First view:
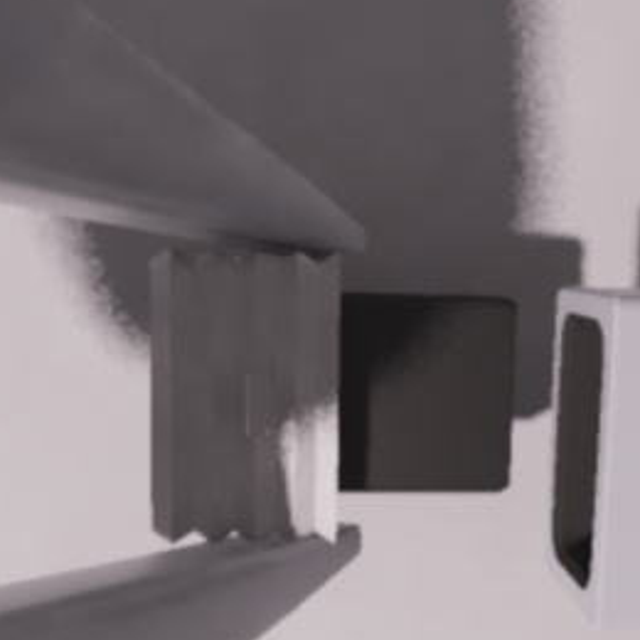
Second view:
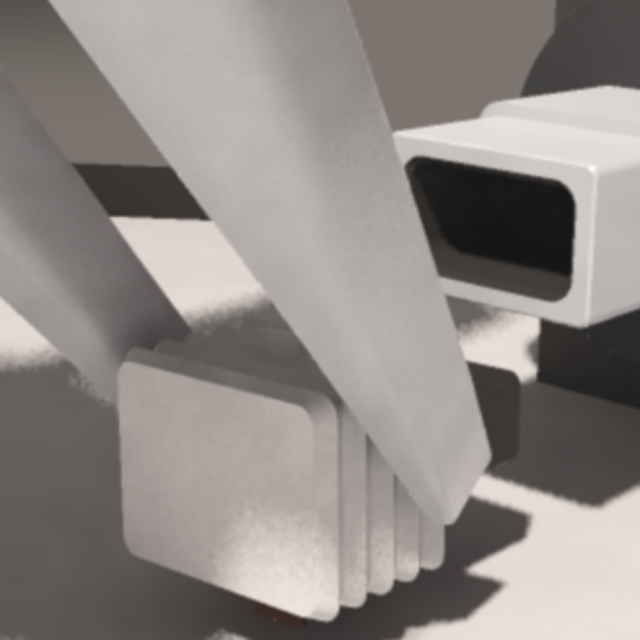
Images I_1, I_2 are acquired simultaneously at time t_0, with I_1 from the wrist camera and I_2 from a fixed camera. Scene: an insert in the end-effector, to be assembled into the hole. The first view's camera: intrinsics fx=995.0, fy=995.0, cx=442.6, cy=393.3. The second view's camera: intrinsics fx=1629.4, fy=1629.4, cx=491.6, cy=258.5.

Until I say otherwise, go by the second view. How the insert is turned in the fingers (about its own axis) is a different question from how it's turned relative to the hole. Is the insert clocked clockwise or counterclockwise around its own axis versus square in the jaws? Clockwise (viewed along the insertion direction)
Clockwise

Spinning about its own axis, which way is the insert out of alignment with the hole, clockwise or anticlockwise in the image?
It's out anticlockwise.

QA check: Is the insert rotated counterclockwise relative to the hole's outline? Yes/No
Yes

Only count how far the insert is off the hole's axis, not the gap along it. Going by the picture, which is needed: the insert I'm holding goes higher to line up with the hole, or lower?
higher

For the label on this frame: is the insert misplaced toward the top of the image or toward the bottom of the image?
Bottom

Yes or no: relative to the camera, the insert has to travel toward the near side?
Yes

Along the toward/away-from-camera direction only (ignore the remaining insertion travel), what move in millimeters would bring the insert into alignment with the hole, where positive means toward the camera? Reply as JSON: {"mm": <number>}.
{"mm": 12}

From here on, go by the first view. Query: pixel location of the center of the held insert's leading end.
[503, 391]

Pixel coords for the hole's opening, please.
[575, 447]

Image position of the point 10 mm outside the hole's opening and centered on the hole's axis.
[484, 447]

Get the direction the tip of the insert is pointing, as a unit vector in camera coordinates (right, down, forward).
[0.99, 0.01, 0.16]

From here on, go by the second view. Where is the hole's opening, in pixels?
[483, 227]

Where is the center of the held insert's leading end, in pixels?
[448, 398]

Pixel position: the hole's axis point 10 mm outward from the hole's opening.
[436, 238]

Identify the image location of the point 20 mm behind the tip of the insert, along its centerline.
[348, 435]

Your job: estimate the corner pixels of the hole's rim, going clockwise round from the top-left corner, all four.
[407, 160], [570, 189], [565, 298], [404, 261]

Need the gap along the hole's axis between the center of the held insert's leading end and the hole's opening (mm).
3

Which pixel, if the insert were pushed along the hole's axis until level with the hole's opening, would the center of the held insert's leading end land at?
[462, 393]

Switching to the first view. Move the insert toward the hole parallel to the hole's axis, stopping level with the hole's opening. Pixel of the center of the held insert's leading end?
[525, 392]

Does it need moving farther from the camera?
No.
